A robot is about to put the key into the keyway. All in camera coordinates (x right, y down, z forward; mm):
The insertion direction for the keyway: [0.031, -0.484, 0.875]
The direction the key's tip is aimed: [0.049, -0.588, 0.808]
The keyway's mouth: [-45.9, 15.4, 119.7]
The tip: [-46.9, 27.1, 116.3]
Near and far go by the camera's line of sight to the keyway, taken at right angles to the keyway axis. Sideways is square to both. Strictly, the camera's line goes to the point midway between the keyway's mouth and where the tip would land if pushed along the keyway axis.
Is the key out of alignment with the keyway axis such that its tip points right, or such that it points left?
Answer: left

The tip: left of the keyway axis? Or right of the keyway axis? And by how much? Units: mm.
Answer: right, 4.1 mm

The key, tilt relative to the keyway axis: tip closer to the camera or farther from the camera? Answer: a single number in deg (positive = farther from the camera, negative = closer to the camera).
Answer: -7

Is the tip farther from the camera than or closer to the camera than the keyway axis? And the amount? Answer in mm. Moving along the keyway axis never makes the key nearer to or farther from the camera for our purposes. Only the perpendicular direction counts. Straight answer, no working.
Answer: farther, 7.5 mm
